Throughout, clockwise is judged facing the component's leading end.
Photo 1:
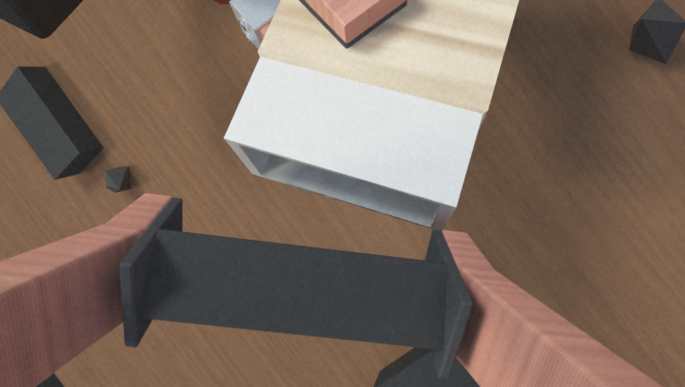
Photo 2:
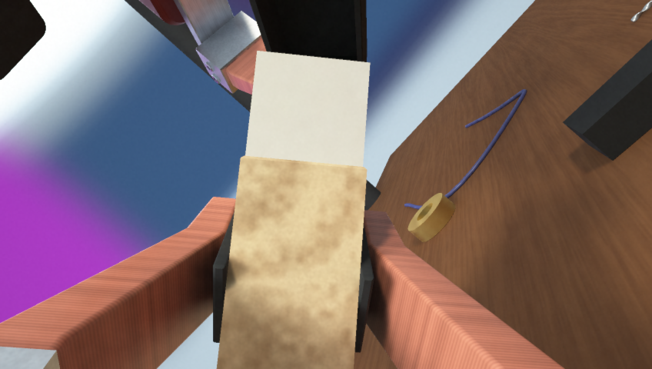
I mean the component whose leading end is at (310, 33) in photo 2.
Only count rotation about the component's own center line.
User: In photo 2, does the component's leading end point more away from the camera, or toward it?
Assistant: toward
